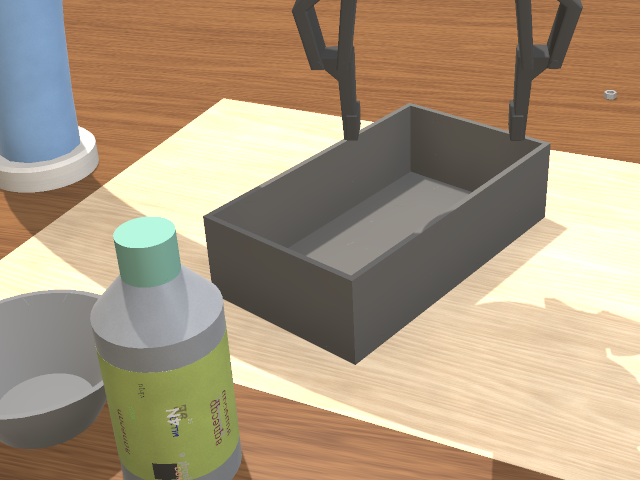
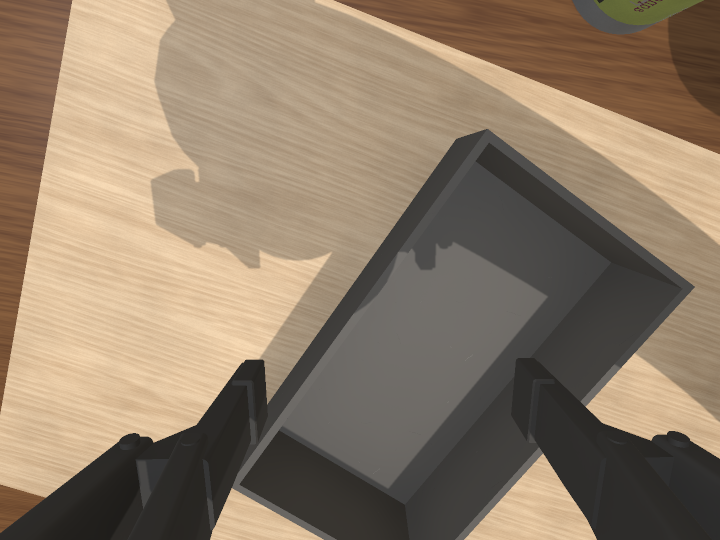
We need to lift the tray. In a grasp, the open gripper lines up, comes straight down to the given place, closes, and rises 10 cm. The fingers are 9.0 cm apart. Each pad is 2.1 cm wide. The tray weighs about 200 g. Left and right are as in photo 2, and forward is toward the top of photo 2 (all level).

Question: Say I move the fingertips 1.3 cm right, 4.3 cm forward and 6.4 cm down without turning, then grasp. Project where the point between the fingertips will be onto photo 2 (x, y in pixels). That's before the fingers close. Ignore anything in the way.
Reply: (409, 242)

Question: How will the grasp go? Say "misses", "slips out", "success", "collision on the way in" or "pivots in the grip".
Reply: success

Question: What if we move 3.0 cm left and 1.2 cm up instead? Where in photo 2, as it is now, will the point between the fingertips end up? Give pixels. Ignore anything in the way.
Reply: (304, 406)

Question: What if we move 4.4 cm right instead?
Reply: (511, 388)

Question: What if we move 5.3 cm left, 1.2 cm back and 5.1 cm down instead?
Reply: (274, 357)

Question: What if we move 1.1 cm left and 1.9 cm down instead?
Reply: (359, 364)

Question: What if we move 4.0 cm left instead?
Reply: (281, 388)

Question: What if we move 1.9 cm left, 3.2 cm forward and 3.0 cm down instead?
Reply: (339, 283)

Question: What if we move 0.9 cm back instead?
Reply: (389, 409)

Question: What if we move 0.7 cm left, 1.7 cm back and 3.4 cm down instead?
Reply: (368, 385)
